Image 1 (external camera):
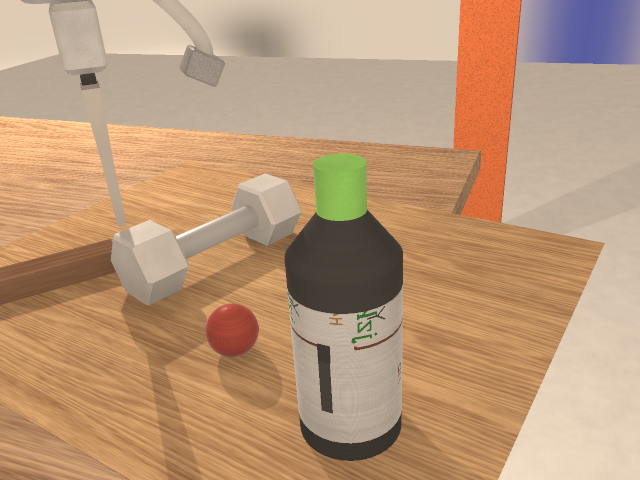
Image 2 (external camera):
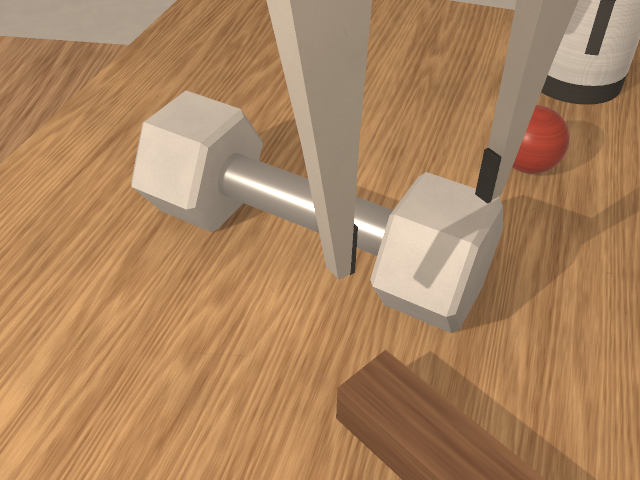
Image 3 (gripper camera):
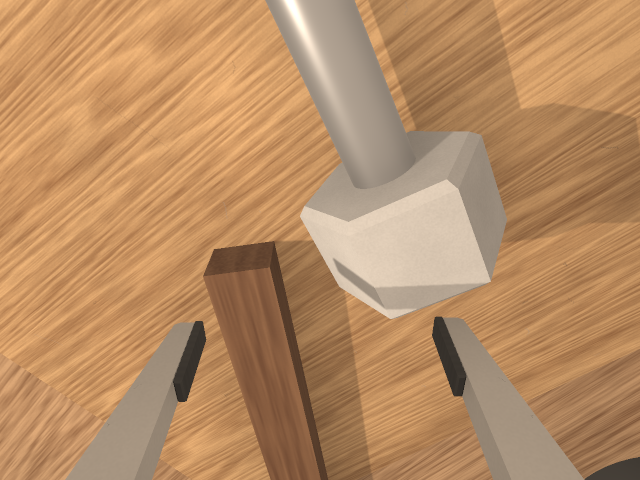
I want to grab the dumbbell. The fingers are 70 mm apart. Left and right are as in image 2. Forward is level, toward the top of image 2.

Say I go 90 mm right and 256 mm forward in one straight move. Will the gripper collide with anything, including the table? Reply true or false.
true
